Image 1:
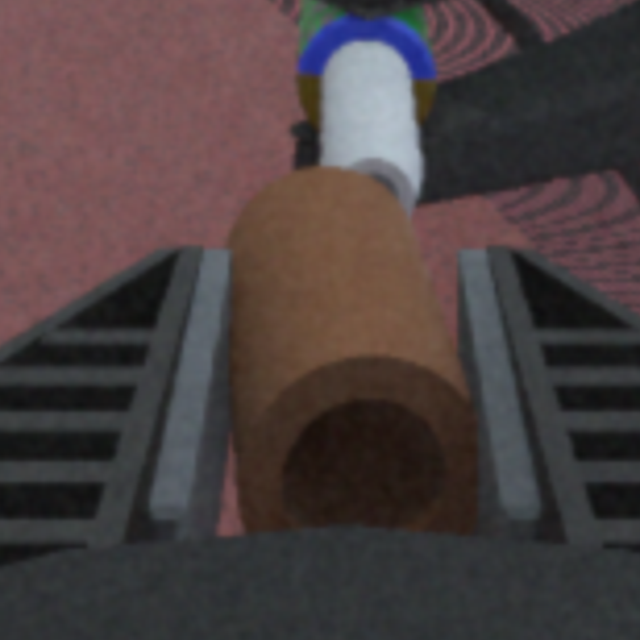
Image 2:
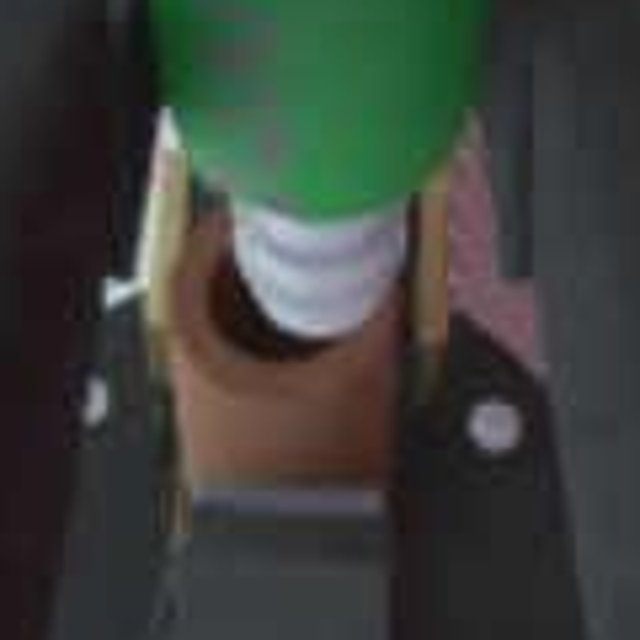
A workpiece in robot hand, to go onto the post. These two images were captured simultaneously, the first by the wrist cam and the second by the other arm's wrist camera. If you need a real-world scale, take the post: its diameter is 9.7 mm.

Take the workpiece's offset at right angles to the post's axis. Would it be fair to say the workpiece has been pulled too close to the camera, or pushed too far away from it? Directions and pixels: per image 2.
pushed
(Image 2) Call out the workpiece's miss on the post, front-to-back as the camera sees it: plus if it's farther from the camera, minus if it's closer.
+5 mm
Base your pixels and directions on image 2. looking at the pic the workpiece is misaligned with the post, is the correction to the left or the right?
to the right
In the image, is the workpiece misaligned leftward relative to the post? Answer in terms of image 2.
Yes
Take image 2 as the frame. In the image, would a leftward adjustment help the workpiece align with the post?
No
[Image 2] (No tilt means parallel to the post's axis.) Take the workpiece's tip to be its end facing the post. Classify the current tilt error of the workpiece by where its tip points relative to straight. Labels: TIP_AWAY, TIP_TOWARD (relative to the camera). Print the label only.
TIP_AWAY
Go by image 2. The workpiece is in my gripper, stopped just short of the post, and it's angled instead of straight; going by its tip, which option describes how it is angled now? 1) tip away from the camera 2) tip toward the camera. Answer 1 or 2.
1
